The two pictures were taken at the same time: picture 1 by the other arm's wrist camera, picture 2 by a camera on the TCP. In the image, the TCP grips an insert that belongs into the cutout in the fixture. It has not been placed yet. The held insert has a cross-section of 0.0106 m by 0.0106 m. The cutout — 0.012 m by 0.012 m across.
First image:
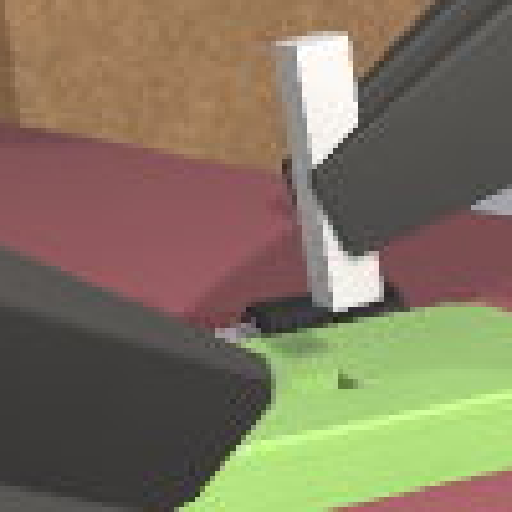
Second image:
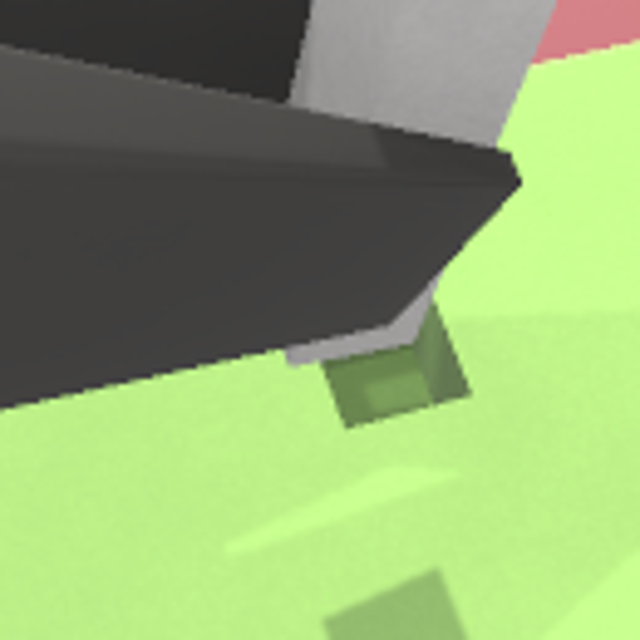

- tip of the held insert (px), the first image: (347, 300)
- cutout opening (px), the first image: (323, 383)
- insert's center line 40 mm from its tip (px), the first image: (317, 88)
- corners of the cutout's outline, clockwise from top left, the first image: (284, 381), (337, 371), (363, 385), (309, 396)
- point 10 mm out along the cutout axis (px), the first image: (320, 334)
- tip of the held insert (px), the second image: (332, 298)
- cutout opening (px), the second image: (387, 354)
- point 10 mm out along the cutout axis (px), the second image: (398, 299)
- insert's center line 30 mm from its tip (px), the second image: (406, 72)
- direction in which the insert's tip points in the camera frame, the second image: [-0.24, 0.47, 0.85]
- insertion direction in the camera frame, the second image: [-0.14, 0.46, 0.88]
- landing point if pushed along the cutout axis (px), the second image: (319, 385)
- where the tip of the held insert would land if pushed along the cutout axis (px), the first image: (350, 376)

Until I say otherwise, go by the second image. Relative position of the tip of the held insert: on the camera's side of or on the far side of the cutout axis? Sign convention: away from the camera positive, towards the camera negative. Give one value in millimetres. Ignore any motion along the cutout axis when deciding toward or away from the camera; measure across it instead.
-4

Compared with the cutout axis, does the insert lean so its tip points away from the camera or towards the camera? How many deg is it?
towards, 2.0 deg

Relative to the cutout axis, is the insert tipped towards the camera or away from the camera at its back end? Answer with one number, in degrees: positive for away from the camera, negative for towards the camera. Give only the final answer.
+2.0

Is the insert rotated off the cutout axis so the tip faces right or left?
left

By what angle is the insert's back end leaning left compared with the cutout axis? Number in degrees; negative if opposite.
-5.1

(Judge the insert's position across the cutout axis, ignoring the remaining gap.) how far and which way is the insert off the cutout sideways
5 mm left

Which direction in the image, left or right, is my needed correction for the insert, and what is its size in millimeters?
Right, 5 mm

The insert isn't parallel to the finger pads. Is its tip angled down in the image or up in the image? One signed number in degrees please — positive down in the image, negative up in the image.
-0.5
